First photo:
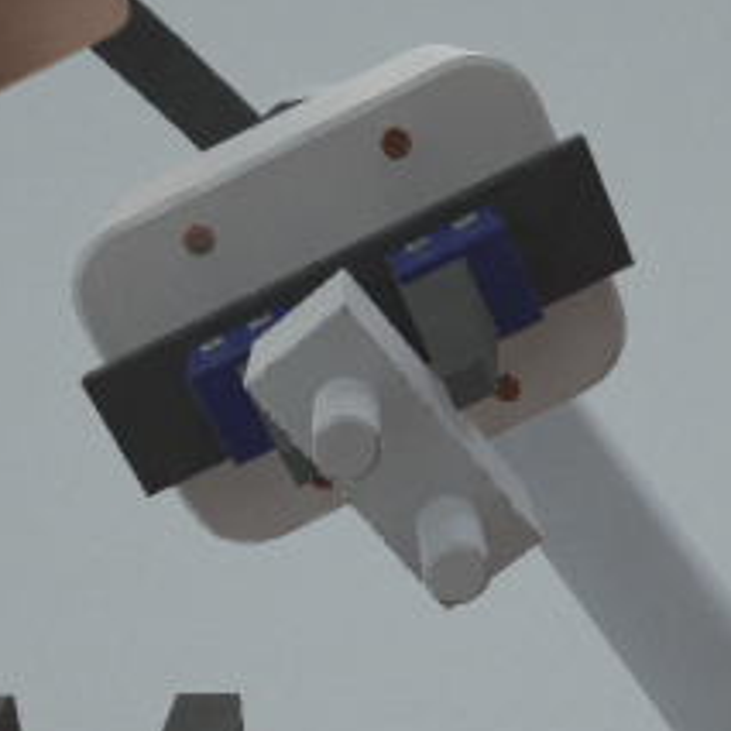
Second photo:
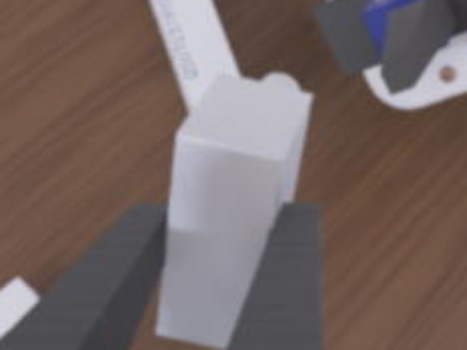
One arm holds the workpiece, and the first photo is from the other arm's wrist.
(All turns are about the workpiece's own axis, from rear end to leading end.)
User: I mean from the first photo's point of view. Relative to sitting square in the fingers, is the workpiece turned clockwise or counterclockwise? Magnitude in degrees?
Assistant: 14° counterclockwise
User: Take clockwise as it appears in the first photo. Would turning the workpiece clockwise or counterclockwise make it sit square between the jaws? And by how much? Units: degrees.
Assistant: 14° clockwise
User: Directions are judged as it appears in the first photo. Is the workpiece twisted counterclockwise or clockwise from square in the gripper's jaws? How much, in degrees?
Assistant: 14° counterclockwise
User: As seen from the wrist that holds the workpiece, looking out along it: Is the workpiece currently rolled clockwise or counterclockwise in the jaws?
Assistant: Clockwise
